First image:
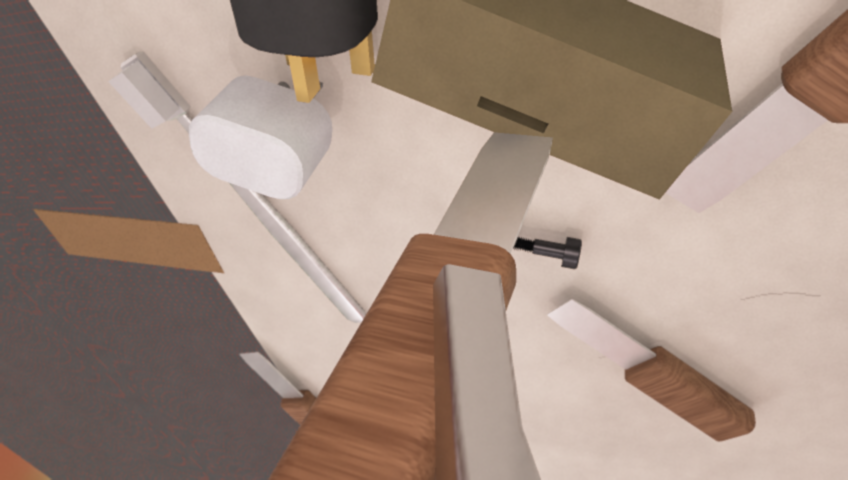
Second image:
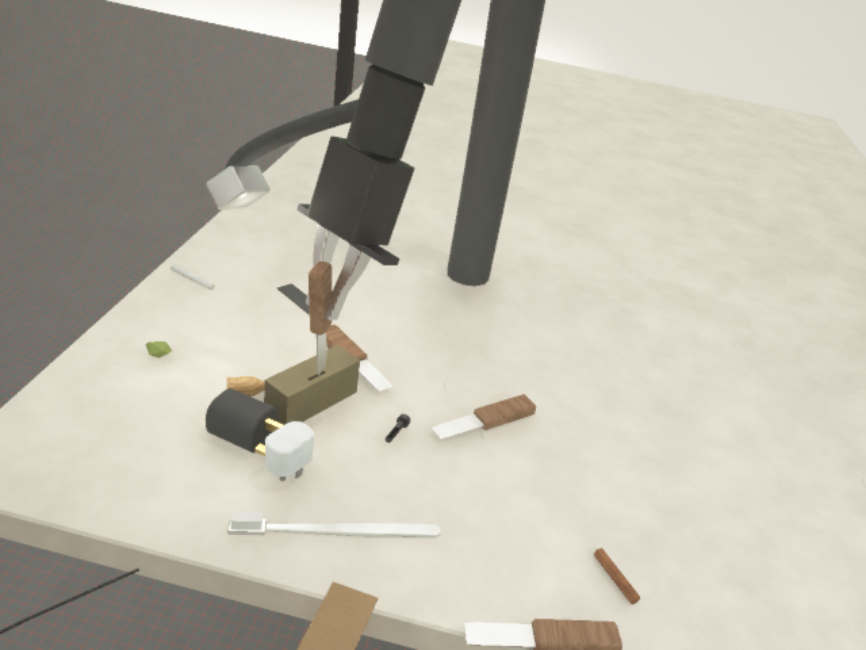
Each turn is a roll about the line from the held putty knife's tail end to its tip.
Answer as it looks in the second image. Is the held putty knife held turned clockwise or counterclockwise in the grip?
counterclockwise
